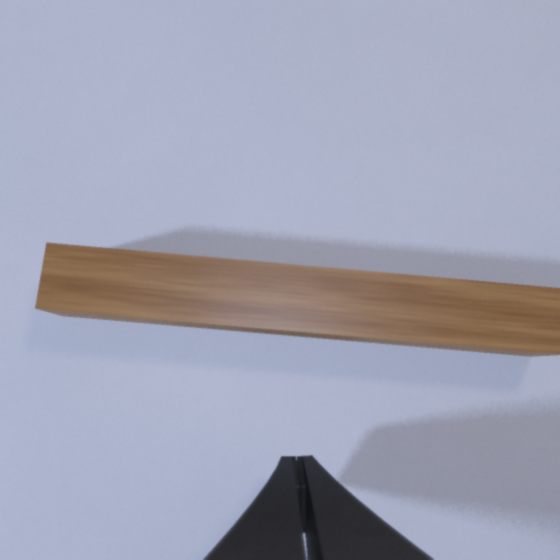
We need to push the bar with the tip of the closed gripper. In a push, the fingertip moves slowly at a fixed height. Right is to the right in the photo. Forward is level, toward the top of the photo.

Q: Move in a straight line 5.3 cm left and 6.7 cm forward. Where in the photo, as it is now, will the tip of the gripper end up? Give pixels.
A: [139, 273]

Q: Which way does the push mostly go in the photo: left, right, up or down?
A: up

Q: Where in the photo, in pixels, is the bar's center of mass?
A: [302, 302]

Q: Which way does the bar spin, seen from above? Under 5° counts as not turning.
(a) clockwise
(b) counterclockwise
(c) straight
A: a
